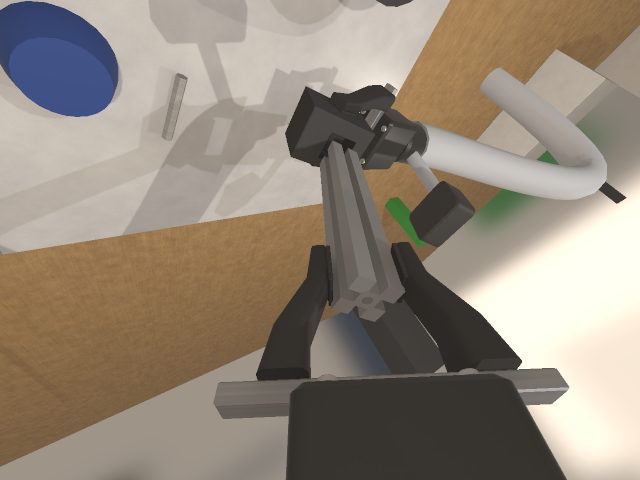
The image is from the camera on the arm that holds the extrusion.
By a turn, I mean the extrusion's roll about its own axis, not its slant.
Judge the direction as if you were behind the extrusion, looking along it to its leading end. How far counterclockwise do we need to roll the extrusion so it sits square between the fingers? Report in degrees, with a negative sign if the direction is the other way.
28
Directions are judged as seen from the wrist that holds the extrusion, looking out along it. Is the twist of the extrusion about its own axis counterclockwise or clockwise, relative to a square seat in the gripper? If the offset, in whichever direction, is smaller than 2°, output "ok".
clockwise
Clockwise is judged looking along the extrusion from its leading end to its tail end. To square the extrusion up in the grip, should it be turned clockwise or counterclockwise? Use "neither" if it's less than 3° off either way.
clockwise
